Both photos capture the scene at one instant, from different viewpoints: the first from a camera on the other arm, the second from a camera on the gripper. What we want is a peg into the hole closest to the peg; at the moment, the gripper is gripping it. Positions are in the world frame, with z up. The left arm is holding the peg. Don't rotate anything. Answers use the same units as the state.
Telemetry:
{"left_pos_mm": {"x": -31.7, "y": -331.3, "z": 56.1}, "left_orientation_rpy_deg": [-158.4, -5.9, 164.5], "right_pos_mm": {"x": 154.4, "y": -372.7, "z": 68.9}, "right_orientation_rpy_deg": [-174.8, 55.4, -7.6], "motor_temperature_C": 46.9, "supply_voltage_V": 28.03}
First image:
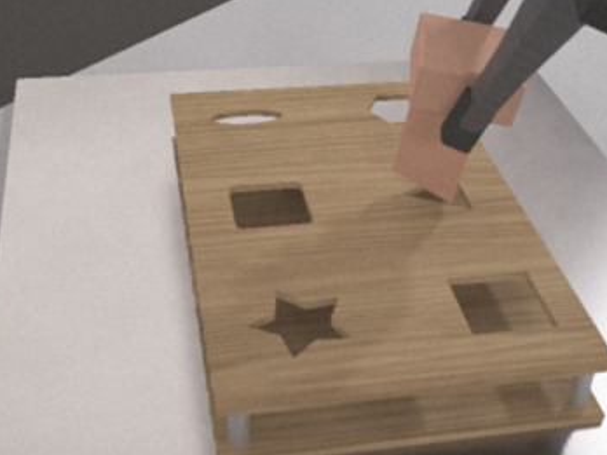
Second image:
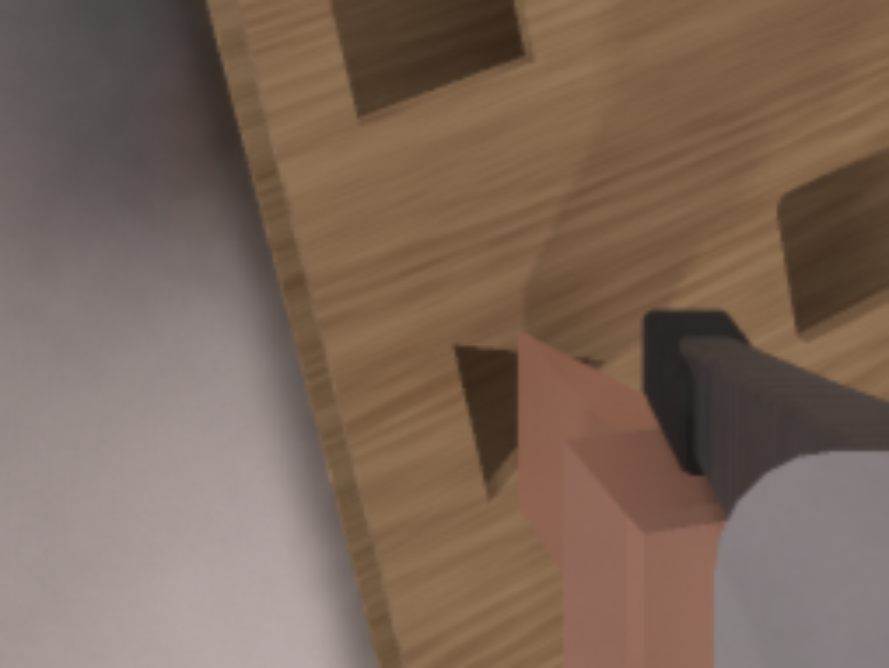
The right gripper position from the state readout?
{"x": 154.4, "y": -372.7, "z": 68.9}
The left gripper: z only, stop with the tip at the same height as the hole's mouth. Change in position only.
{"x": 0.0, "y": 0.0, "z": -5.0}
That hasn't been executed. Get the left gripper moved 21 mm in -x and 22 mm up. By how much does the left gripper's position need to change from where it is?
{"x": -21.0, "y": 0.0, "z": 22.0}
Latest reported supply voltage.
28.03 V
